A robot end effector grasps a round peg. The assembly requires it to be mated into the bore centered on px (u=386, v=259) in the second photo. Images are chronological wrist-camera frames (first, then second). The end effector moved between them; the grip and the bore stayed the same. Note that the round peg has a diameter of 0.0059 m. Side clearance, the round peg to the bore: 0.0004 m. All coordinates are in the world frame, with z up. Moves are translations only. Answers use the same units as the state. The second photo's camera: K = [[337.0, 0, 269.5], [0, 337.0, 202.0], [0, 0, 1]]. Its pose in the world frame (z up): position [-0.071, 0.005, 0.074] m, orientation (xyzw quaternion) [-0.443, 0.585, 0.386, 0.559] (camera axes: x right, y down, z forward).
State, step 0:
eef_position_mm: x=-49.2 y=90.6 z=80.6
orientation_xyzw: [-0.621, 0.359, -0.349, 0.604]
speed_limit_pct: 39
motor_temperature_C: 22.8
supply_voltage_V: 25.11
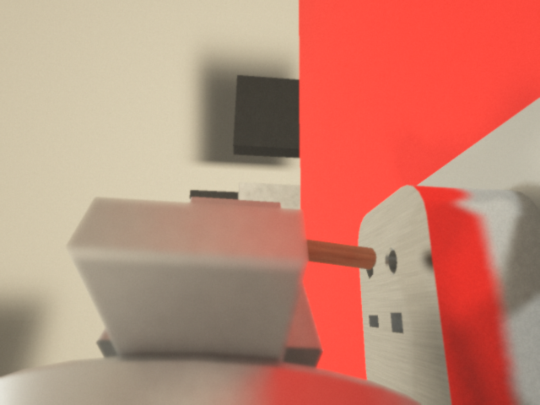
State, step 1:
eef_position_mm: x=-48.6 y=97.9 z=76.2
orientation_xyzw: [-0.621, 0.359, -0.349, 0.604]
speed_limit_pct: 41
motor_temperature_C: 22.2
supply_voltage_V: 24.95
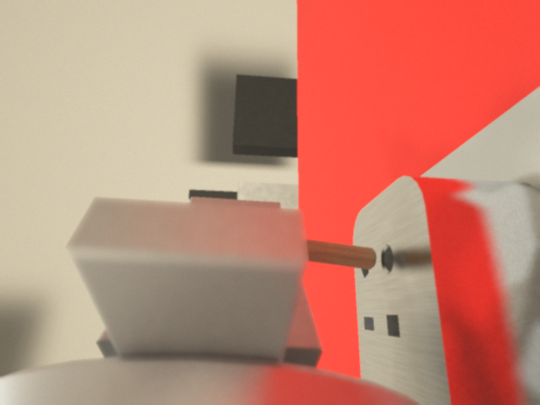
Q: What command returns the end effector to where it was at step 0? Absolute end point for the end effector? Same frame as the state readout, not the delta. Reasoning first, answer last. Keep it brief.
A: Now at x=-48.6 y=97.9 z=76.2
Move by x=-0.6 y=-7.3 z=4.4
x: -48.6 - 0.6 = -49.2
y: 97.9 - 7.3 = 90.6
z: 76.2 + 4.4 = 80.6
Answer: x=-49.2 y=90.6 z=80.6
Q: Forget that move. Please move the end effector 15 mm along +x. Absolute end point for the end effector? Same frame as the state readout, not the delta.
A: x=-33.6 y=97.9 z=76.2
